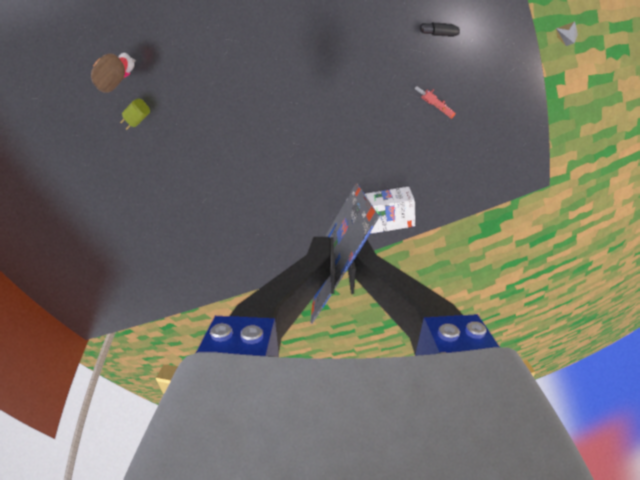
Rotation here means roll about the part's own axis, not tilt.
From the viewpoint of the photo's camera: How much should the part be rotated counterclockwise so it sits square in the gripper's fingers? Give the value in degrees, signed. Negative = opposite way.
28
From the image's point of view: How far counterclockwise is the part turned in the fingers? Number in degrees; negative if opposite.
-28
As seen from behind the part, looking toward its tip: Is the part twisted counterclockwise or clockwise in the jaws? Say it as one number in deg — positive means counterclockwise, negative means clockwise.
-28
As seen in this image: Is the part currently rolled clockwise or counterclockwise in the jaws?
Clockwise
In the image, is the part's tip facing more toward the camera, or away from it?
Away
